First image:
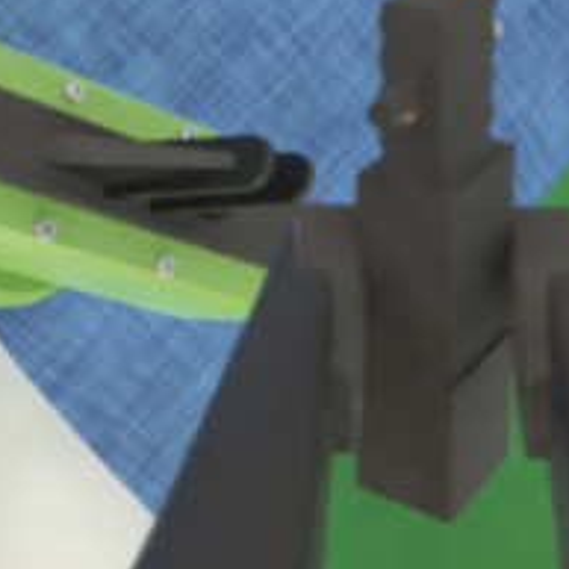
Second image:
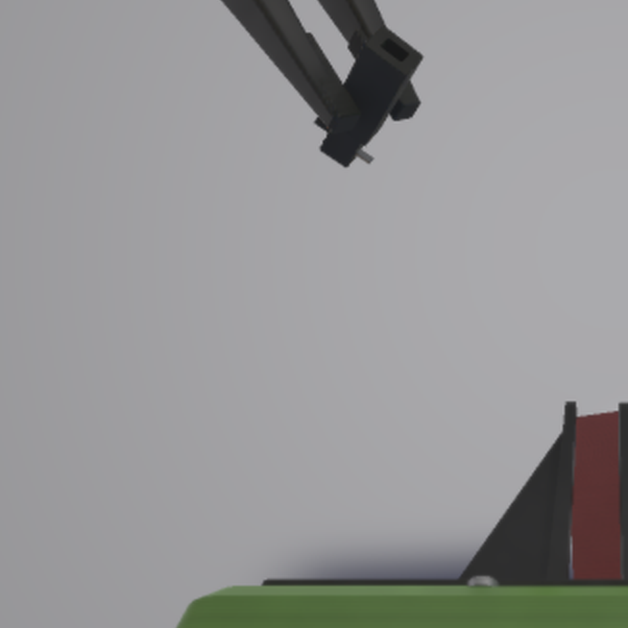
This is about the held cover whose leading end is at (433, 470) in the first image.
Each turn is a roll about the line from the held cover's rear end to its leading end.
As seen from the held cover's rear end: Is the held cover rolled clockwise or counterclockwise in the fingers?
clockwise
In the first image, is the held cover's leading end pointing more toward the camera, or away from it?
away
